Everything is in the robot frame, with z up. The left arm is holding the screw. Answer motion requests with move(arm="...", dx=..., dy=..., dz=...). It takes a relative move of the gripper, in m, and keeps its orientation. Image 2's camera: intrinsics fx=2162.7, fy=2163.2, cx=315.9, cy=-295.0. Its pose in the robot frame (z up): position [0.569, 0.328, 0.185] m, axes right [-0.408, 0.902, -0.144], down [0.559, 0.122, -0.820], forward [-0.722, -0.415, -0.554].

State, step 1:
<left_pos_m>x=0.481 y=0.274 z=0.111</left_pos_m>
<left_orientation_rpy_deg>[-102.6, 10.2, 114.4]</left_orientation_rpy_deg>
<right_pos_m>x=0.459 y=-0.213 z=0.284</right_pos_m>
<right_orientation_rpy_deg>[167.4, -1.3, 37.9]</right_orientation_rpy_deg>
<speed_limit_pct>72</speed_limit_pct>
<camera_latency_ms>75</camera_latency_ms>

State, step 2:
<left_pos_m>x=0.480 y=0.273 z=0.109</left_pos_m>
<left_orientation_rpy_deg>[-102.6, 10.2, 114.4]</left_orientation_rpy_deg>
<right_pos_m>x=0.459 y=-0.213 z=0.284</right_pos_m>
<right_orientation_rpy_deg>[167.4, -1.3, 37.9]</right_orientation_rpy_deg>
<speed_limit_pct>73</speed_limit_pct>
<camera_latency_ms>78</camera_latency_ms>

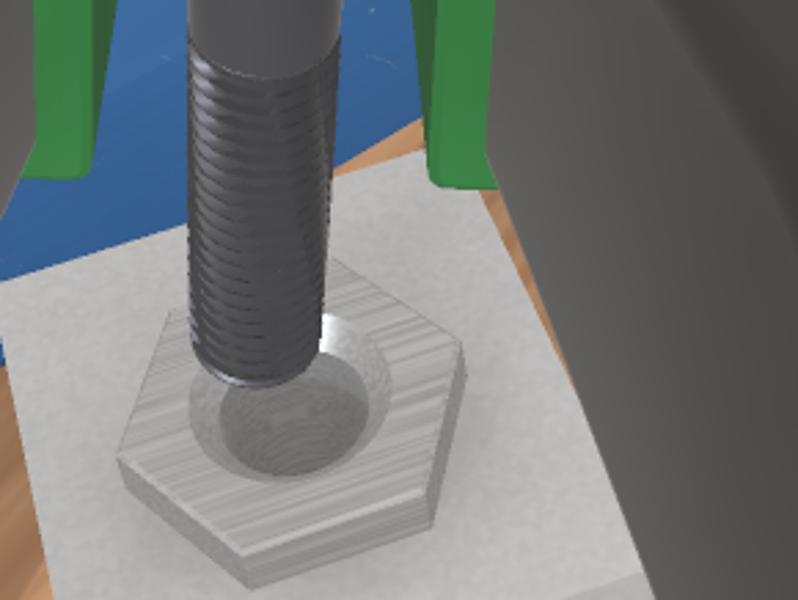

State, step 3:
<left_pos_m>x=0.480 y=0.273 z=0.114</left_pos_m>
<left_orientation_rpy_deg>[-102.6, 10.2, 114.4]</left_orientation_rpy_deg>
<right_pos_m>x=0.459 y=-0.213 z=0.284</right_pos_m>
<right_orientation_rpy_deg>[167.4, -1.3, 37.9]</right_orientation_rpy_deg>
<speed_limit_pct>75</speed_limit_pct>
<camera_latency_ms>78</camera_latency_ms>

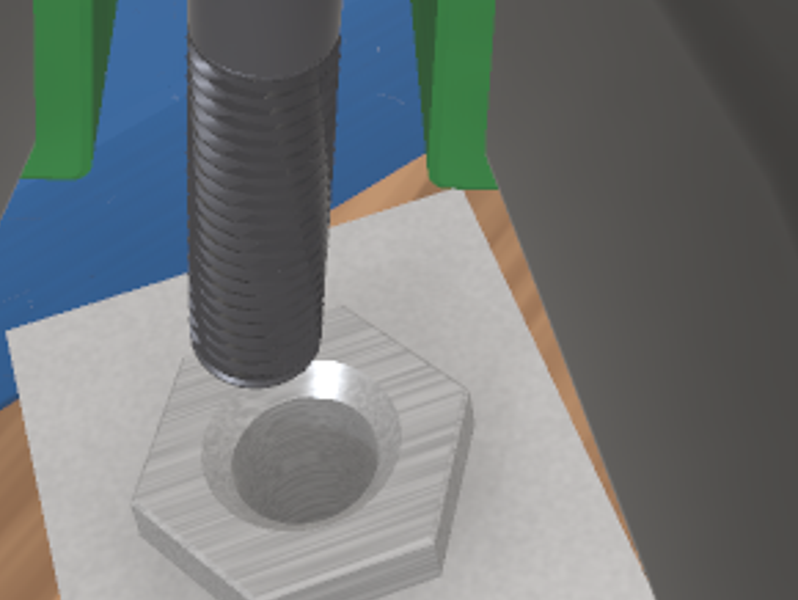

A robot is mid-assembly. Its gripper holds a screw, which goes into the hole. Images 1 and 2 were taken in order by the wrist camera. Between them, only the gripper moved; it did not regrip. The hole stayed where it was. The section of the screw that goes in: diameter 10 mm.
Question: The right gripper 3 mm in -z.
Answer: move(arm="right", dx=0.000, dy=0.000, dz=-0.003)

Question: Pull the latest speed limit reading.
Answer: 75%

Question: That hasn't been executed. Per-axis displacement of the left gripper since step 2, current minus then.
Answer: x=0.000 y=0.000 z=0.005
